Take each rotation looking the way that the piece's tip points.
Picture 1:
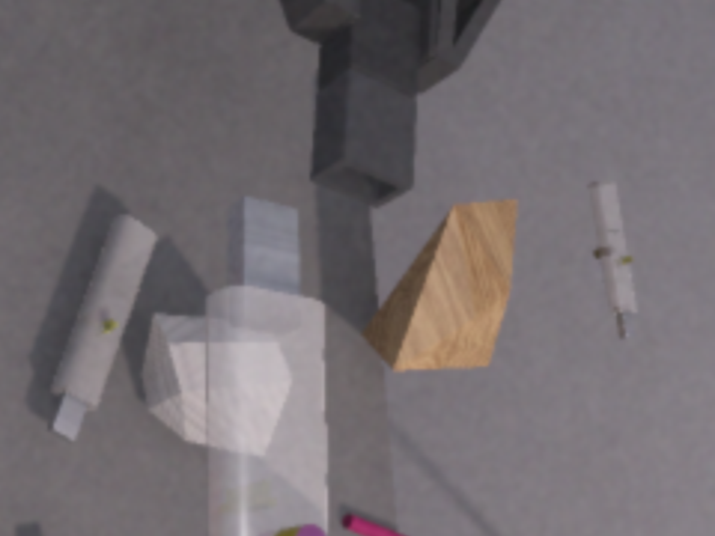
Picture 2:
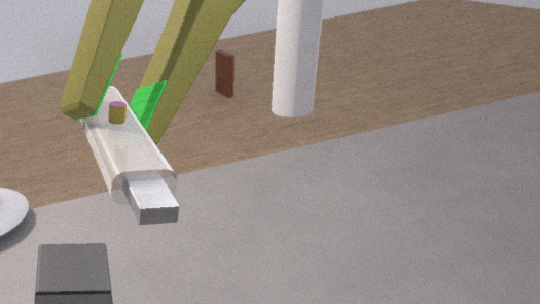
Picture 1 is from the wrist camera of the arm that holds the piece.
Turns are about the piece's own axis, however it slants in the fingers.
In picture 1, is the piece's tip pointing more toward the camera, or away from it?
Away

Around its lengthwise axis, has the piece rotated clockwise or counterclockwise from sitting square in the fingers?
Clockwise
